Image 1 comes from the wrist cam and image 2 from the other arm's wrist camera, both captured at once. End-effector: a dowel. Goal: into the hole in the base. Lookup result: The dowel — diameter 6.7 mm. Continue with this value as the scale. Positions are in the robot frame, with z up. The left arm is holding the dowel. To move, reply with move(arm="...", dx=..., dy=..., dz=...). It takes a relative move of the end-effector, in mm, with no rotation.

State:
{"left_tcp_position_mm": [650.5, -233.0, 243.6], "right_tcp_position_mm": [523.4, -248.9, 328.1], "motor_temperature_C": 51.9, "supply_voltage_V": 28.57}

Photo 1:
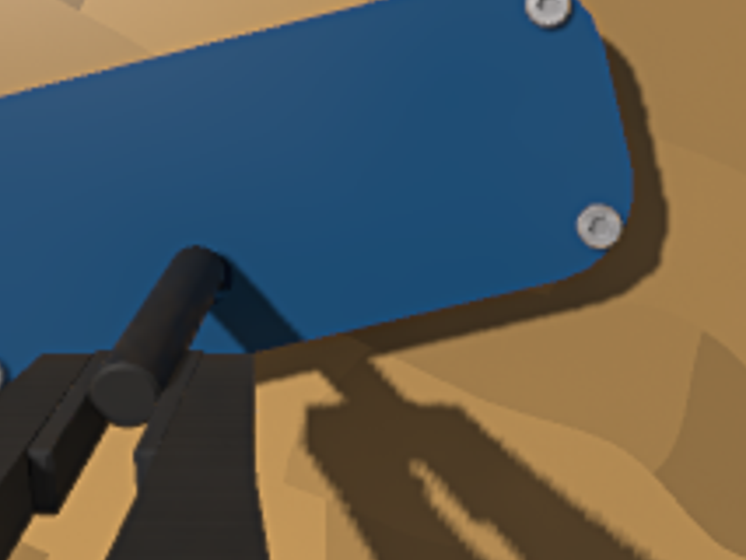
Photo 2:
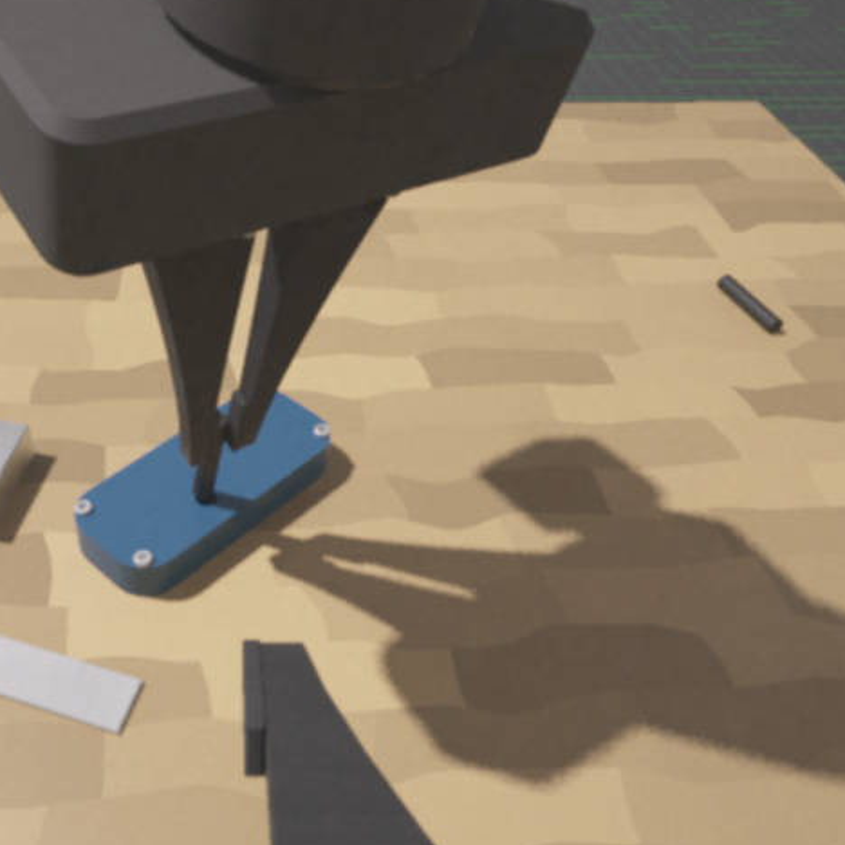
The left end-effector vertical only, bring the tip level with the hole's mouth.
move(arm="left", dx=0.0, dy=0.0, dz=-1.9)
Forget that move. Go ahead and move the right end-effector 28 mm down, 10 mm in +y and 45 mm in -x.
move(arm="right", dx=-45.0, dy=10.0, dz=-28.0)
